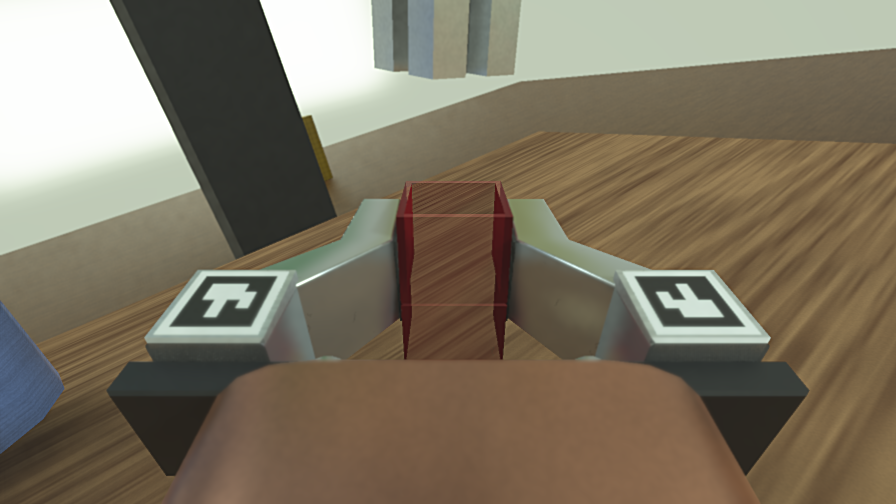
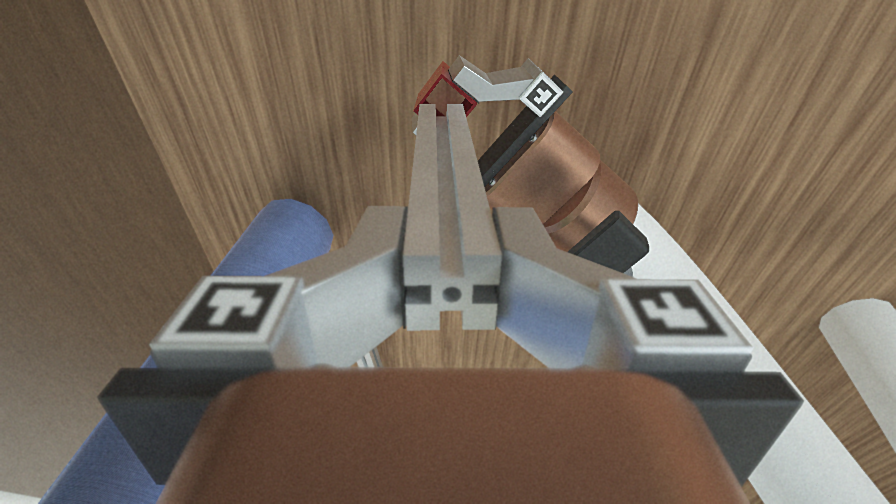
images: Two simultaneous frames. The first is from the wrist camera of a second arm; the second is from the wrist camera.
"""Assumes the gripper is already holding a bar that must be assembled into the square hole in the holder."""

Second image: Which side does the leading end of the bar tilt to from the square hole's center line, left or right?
left

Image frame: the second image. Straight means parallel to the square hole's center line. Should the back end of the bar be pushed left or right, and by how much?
Left, 2°

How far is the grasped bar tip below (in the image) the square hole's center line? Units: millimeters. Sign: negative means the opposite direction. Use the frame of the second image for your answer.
1.8

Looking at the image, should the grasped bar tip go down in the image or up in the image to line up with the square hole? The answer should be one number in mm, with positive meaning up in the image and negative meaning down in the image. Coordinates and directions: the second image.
1.8

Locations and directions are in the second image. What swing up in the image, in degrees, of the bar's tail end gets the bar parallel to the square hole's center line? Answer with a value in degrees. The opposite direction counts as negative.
-1

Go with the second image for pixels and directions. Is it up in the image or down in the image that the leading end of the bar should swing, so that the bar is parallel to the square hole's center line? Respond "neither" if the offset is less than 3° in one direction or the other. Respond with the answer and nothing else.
neither

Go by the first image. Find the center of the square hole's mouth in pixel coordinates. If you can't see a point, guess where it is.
[453, 196]

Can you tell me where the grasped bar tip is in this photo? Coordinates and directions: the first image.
[443, 71]

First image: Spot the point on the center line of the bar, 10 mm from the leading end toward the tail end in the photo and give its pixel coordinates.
[444, 14]

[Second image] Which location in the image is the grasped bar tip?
[441, 125]

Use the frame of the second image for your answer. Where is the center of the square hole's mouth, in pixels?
[445, 107]

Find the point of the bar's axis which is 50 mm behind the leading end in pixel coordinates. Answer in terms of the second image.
[443, 162]

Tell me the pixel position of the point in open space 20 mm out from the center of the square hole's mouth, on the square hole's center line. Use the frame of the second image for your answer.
[444, 118]

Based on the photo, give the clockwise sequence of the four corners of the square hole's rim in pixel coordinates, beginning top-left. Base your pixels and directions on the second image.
[441, 78], [473, 104], [447, 135], [417, 110]

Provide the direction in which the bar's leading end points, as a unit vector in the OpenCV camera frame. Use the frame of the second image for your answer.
[-0.03, -0.53, 0.85]

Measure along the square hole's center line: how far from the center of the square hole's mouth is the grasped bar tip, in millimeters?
26.5 mm

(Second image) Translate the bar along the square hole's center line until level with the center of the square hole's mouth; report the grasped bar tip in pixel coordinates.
[442, 111]

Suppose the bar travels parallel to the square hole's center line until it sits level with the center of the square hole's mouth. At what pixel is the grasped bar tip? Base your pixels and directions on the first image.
[443, 196]

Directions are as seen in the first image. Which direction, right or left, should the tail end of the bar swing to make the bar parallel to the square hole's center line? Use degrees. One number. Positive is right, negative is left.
-2

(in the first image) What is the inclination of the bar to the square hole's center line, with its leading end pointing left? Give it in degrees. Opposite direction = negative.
2
